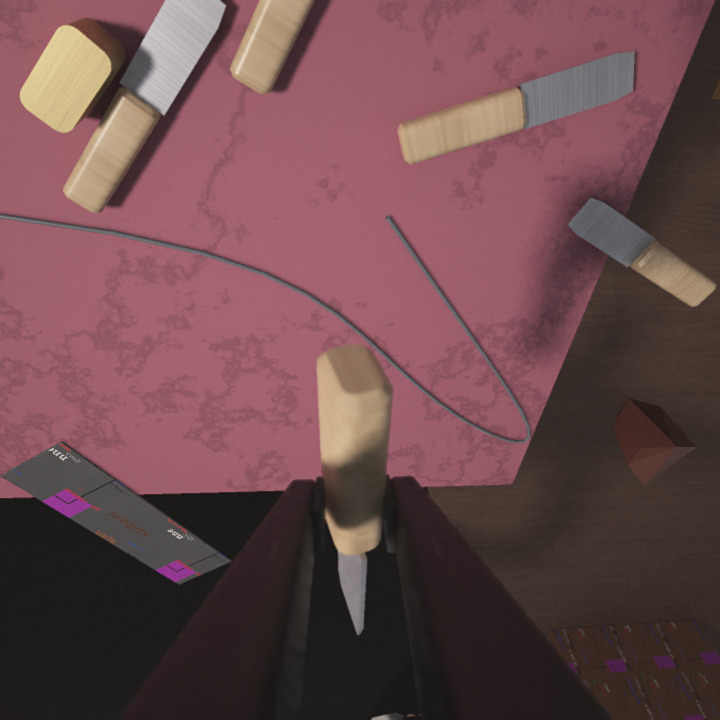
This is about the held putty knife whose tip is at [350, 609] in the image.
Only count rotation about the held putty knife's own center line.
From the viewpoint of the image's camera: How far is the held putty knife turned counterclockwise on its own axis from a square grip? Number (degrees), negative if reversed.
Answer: 18
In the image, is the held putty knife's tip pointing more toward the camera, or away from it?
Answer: away
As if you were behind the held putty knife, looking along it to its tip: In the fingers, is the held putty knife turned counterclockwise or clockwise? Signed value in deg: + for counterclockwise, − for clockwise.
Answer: 18
